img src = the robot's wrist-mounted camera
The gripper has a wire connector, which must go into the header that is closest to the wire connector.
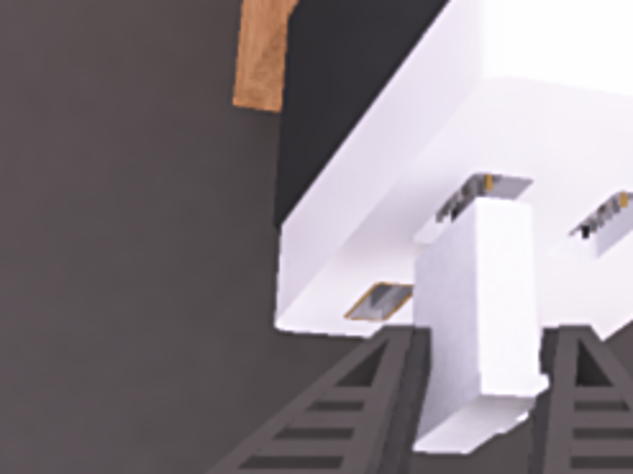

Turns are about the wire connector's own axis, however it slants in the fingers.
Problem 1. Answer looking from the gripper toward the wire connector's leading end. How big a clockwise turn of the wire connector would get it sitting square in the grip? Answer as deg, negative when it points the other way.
-28
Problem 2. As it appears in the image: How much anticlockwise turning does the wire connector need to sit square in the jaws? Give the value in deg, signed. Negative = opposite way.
28
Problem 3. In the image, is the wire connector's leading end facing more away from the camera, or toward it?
away
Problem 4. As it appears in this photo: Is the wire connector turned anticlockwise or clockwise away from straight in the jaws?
clockwise
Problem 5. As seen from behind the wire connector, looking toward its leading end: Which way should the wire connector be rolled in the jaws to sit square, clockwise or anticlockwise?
anticlockwise
